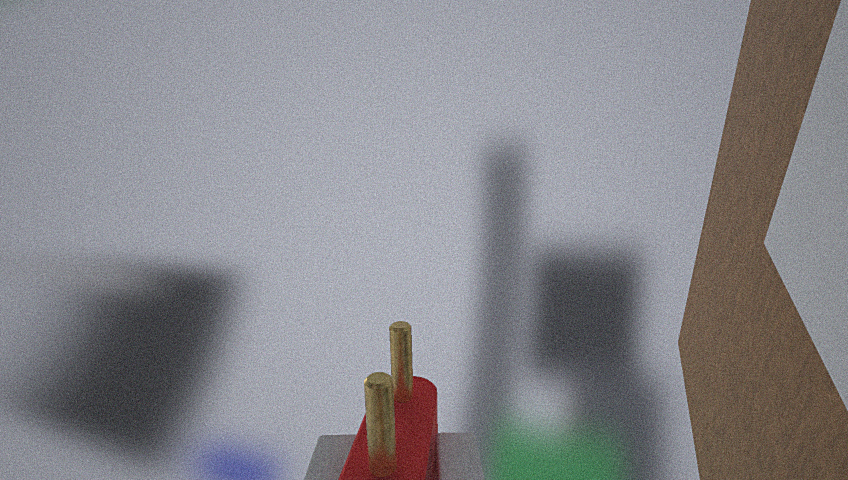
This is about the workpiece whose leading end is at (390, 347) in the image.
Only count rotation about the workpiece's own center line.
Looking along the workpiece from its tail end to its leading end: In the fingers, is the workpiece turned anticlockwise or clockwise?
anticlockwise
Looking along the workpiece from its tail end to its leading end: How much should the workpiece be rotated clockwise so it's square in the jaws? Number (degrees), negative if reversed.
+8
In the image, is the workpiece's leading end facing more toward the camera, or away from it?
toward
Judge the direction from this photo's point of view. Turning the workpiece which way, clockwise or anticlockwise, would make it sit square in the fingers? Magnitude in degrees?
anticlockwise, 8°
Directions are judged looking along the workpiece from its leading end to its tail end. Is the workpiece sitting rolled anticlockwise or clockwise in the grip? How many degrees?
clockwise, 8°
